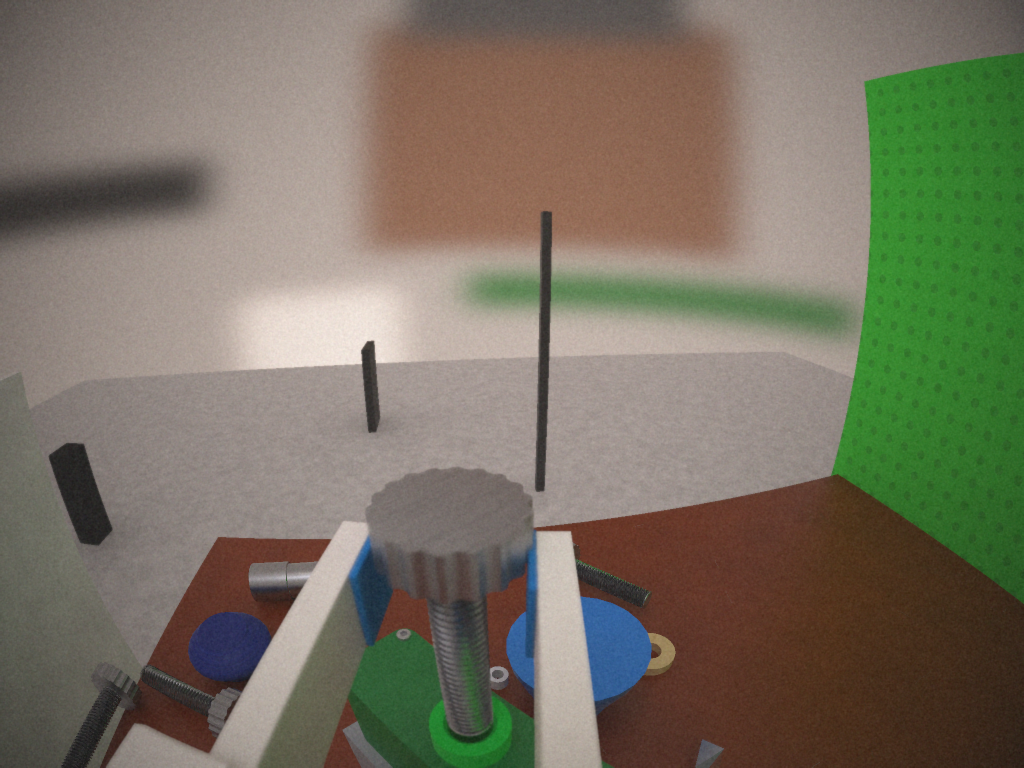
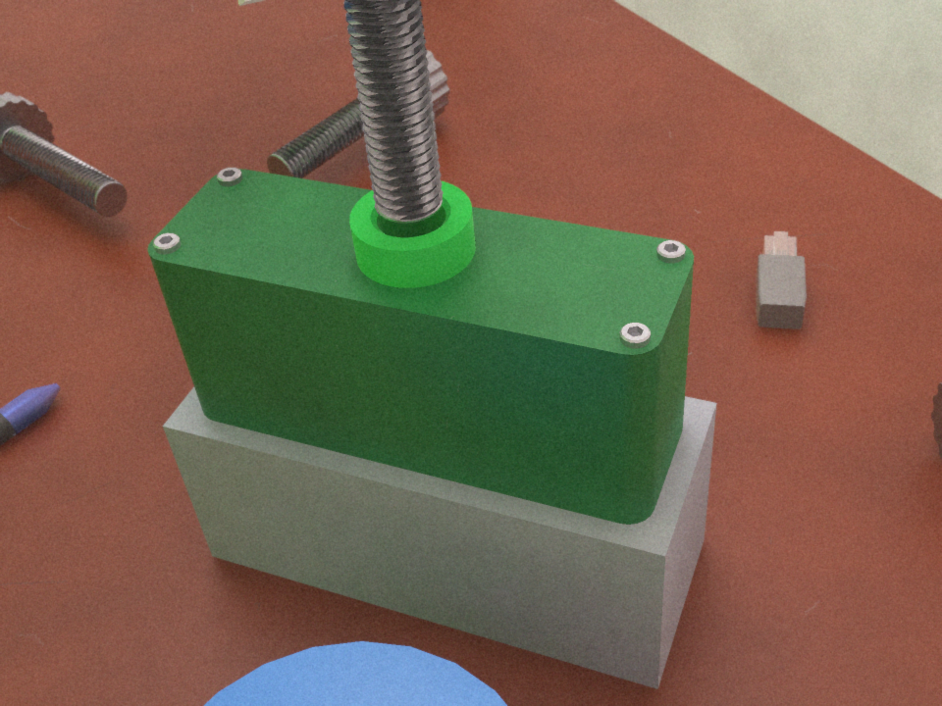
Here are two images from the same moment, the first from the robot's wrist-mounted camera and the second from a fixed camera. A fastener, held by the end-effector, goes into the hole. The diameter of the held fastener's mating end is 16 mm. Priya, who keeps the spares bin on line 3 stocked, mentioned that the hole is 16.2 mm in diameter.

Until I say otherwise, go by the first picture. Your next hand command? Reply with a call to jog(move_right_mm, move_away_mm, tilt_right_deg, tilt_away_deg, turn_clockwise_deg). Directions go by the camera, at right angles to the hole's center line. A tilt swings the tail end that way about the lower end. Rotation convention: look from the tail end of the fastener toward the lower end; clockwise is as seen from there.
jog(0.0, 0.0, 0, 0, 0)
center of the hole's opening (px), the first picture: (470, 722)
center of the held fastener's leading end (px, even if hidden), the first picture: (469, 719)
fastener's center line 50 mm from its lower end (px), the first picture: (459, 625)
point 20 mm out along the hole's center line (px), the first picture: (466, 691)
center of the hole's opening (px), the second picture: (410, 213)
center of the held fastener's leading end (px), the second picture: (409, 204)
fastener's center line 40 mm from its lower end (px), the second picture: (388, 45)
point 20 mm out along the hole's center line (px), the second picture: (400, 138)
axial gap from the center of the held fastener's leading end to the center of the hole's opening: 2.4 mm
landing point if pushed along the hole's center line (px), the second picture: (410, 213)
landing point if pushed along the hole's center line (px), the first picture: (470, 722)
